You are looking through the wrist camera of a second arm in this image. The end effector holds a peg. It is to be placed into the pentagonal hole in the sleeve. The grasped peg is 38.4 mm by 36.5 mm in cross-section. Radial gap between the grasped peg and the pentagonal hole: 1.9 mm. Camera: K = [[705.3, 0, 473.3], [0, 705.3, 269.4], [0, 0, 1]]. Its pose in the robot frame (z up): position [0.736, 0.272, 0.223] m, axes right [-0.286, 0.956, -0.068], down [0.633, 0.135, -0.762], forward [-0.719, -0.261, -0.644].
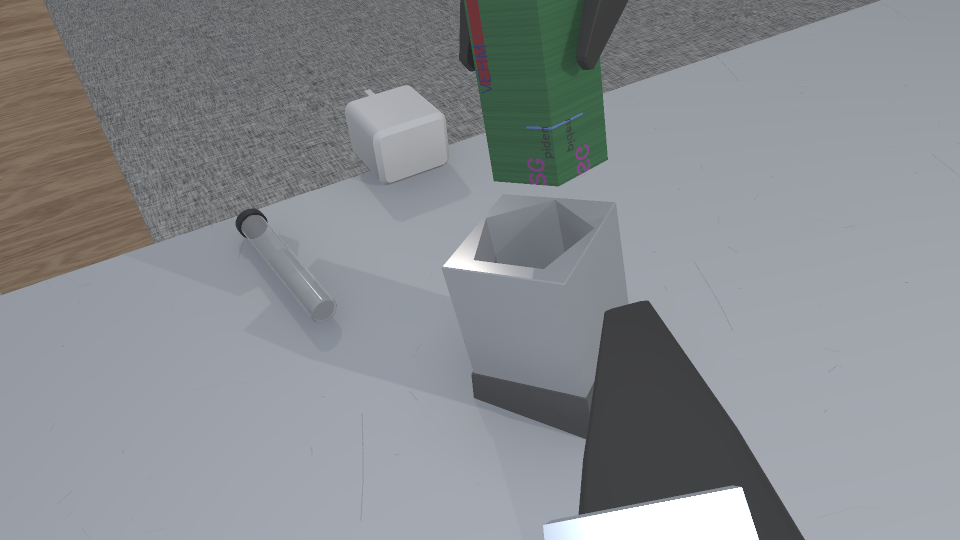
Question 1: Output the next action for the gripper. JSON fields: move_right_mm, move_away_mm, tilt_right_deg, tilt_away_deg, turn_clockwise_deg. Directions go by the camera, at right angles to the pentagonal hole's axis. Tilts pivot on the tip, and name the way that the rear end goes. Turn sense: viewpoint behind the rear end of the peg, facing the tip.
{"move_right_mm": -10.5, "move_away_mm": -6.6, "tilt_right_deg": -3, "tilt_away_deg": -6, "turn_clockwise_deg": -2}
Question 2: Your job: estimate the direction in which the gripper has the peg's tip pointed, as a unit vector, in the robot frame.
[0.14, 0.15, -0.98]
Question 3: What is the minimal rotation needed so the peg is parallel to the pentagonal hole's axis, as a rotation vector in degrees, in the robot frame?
[1, 6, 1]
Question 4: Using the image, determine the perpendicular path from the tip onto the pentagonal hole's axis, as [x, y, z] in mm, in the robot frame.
[9.6, -7.7, -1.0]
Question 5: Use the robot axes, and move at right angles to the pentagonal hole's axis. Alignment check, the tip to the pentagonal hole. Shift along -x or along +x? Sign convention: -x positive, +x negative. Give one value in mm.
-9.6
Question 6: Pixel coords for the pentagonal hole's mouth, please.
(530, 233)
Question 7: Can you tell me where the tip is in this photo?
(547, 163)
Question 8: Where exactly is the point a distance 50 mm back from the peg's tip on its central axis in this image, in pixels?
(528, 10)
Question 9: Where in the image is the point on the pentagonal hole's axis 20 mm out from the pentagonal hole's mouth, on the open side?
(519, 184)
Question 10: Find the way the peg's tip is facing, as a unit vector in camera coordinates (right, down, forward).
[0.17, 0.86, 0.49]
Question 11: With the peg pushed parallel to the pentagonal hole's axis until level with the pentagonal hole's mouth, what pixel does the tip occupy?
(557, 218)
